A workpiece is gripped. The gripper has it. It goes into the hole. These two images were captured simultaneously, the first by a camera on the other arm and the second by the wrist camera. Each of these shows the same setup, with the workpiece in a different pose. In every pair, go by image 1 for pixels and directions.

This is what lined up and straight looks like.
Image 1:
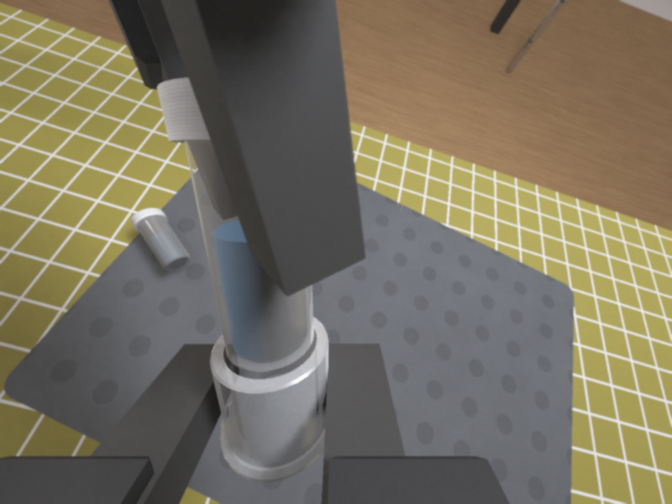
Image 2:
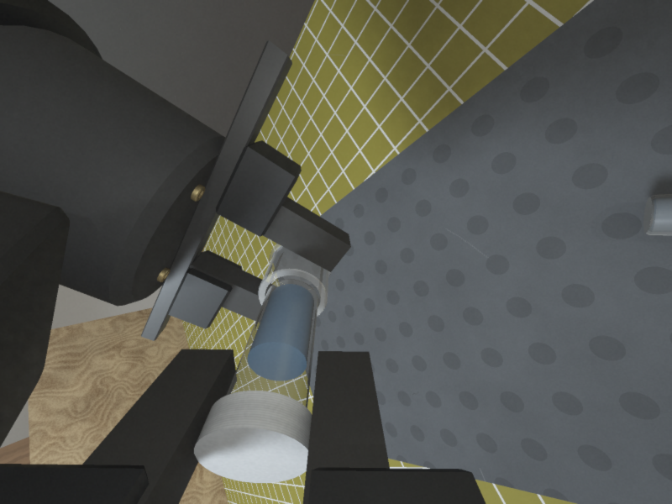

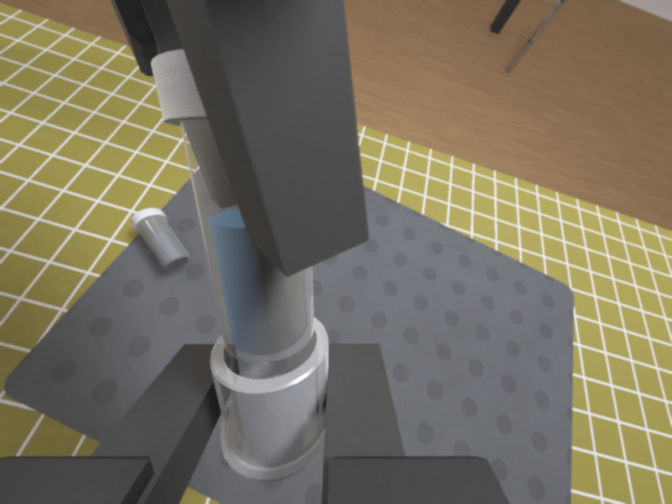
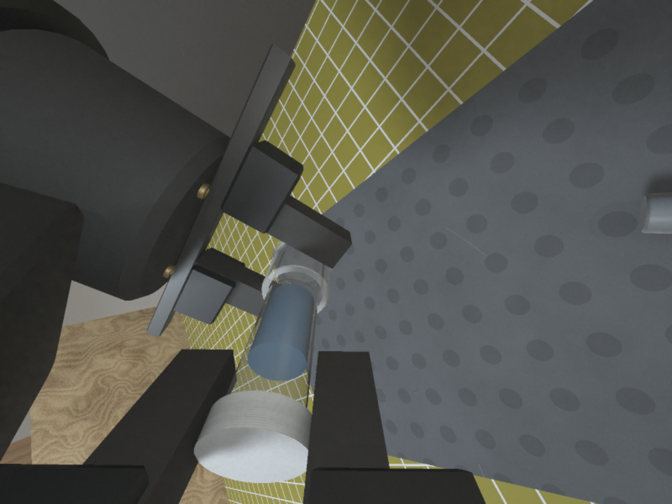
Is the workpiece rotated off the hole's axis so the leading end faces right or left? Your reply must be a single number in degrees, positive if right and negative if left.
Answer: 0

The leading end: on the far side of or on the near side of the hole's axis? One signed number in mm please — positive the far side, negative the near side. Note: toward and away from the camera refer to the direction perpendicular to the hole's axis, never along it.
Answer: -1
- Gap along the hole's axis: 3 mm

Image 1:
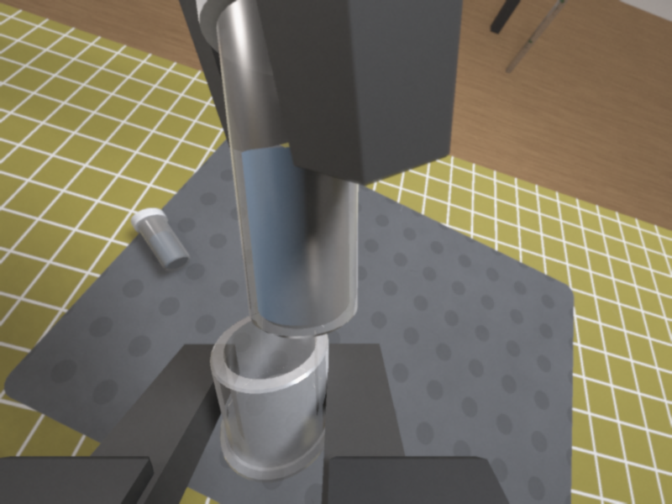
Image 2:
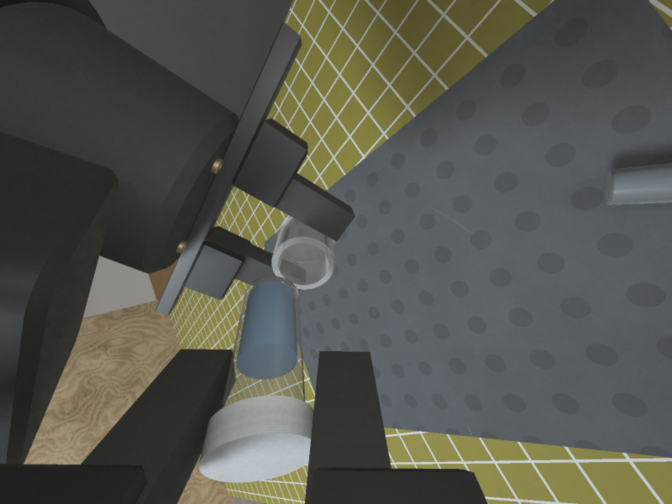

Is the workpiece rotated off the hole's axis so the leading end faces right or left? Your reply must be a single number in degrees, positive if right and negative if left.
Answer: 0

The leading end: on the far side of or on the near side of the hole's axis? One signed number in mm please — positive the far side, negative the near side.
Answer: -9
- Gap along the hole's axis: 13 mm

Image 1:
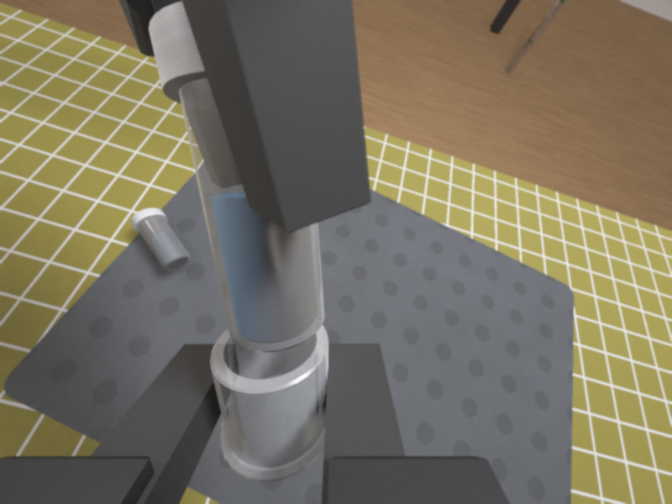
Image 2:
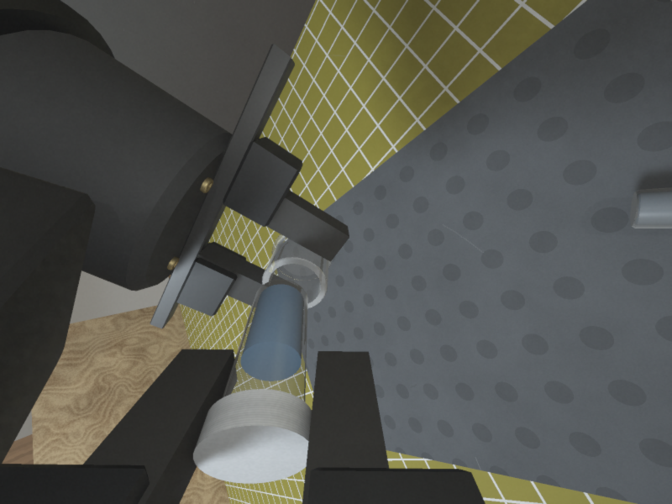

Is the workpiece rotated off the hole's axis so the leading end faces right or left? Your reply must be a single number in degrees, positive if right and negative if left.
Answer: 2

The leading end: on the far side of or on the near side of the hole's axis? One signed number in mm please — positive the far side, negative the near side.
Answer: -3
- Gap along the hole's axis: 7 mm

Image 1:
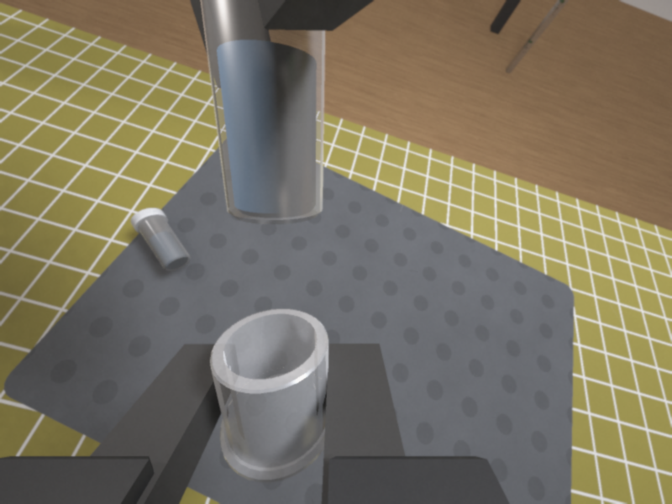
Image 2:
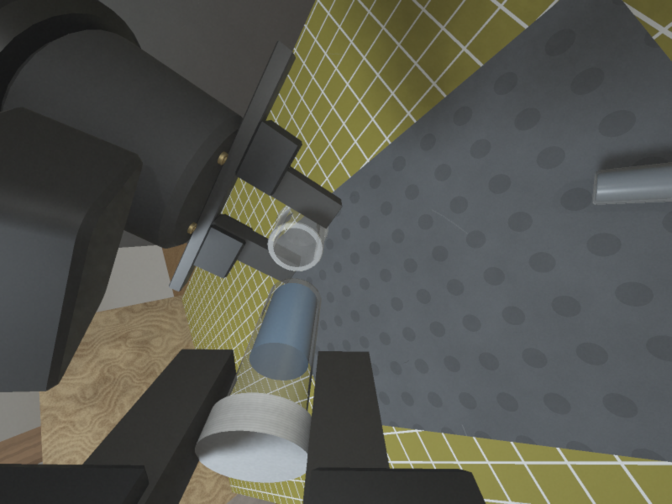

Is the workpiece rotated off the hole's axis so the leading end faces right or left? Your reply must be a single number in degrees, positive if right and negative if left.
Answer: -2

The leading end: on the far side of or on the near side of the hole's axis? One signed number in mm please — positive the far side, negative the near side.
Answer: 5
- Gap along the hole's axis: 27 mm
